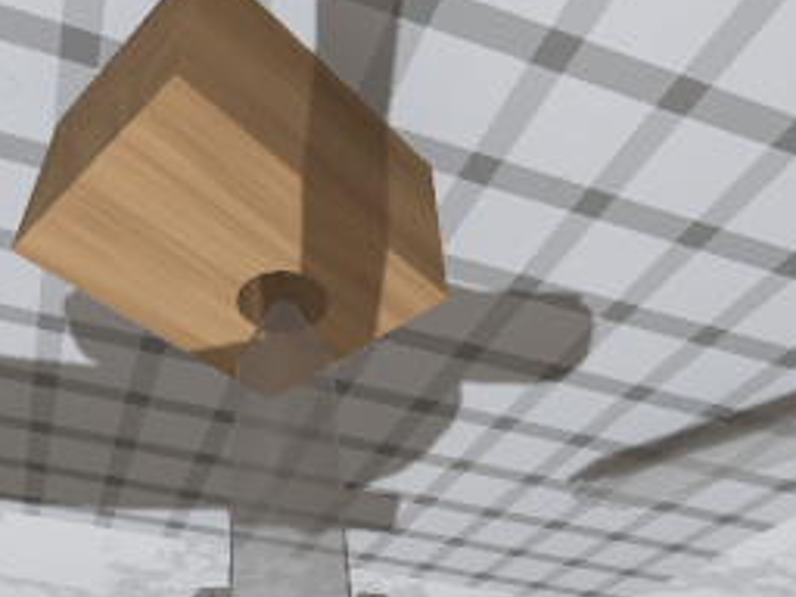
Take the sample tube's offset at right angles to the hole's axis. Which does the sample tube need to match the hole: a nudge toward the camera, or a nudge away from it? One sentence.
It needs a nudge away from the camera.
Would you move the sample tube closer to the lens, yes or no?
No
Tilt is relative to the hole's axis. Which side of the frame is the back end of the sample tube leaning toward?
Right
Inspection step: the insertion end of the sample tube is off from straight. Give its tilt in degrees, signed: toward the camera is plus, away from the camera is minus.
-6°
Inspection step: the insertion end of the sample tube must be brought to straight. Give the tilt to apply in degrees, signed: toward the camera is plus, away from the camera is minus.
6°
